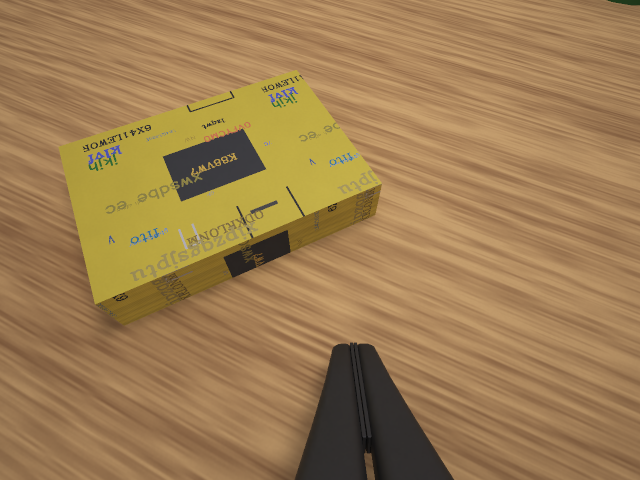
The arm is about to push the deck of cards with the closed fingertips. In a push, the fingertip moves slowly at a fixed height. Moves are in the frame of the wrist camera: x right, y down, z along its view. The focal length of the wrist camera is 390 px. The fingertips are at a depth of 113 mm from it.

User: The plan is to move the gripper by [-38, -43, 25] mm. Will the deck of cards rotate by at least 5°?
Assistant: No

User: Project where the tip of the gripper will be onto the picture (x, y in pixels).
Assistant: [239, 207]

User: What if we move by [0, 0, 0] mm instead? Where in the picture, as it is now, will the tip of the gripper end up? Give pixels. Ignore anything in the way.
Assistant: [352, 348]

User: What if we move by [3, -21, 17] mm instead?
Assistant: [358, 272]

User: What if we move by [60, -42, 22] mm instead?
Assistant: [521, 210]
